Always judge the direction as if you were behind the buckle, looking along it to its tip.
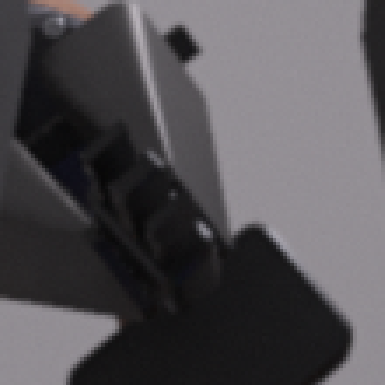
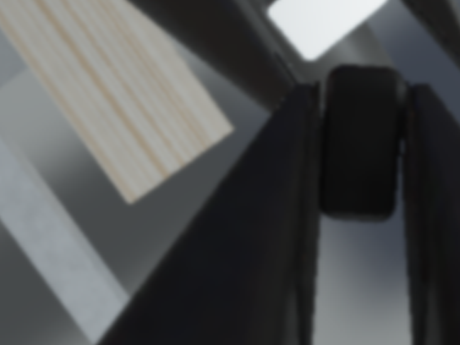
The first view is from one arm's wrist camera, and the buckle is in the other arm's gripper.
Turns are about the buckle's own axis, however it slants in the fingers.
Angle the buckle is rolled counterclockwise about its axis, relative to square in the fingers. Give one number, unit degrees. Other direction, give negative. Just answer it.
-4
